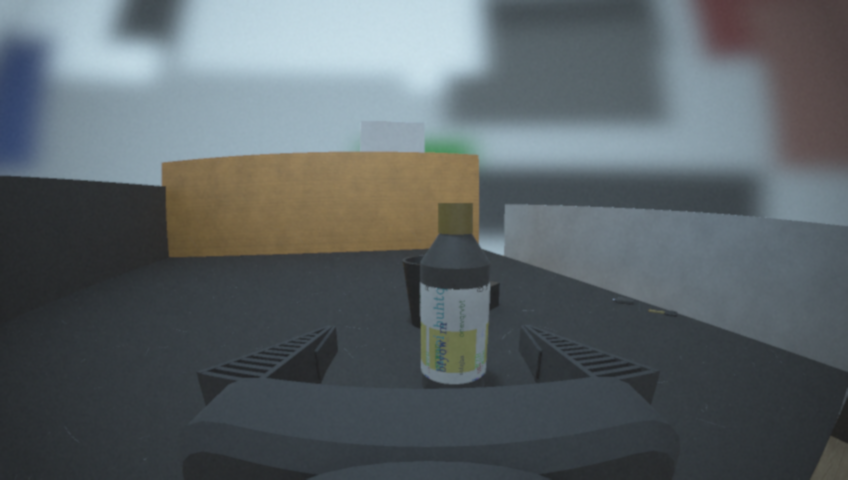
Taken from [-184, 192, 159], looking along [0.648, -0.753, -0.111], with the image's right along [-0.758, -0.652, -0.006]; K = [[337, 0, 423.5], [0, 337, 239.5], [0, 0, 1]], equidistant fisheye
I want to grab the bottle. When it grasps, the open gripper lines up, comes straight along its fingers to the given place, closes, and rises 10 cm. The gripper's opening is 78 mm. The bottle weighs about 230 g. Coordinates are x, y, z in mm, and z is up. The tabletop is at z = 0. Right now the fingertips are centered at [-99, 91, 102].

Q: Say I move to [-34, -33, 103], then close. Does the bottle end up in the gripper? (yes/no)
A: yes

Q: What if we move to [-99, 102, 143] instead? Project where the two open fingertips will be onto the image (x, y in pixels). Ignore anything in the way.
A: [307, 247] and [512, 246]

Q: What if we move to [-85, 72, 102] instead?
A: [352, 320] and [509, 319]

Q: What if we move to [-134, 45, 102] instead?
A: [465, 329] and [615, 319]

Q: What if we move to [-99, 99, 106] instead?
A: [321, 334] and [511, 334]
